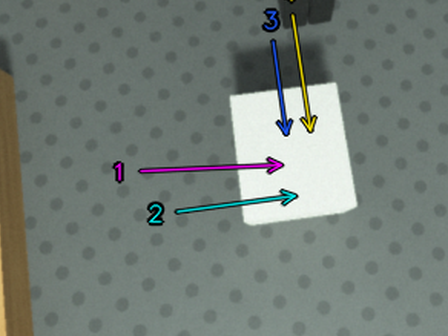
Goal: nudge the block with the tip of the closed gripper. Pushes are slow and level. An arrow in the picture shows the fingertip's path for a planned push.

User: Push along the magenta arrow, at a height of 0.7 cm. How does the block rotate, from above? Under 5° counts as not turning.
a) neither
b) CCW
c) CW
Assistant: a
